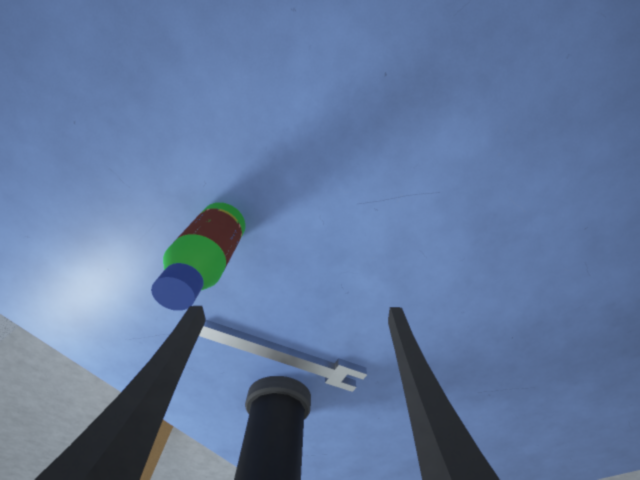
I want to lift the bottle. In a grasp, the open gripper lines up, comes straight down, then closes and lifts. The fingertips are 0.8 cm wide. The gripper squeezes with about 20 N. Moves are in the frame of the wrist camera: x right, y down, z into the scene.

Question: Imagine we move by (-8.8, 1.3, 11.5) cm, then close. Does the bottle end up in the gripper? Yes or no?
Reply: No
